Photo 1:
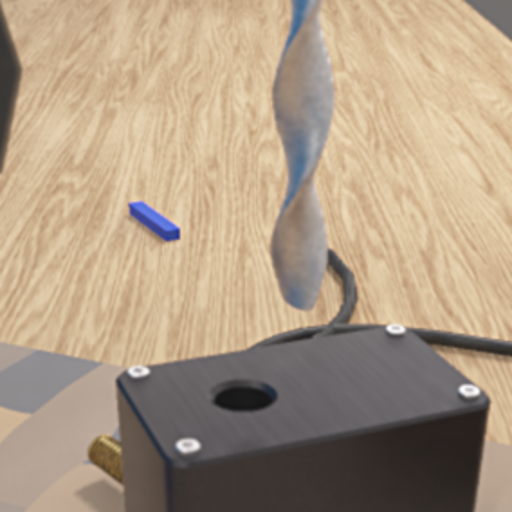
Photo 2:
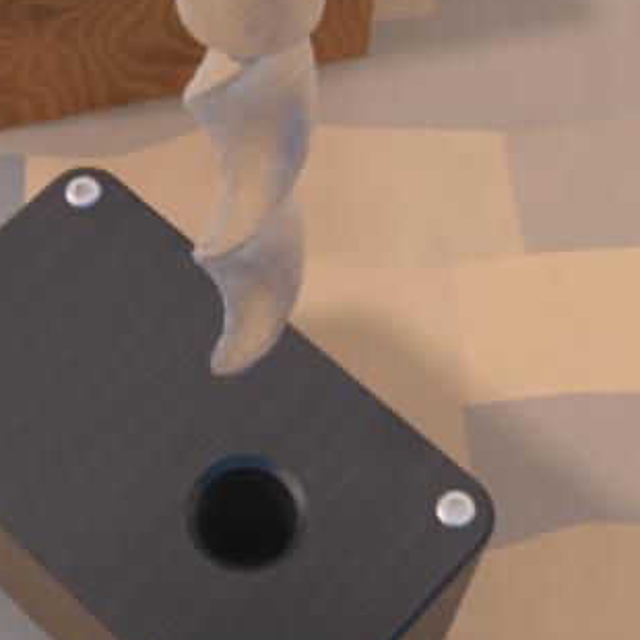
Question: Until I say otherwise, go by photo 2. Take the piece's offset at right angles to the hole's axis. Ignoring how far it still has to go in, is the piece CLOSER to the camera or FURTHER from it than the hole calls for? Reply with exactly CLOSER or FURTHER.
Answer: FURTHER
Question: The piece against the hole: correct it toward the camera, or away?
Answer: toward the camera
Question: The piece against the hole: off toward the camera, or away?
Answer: away
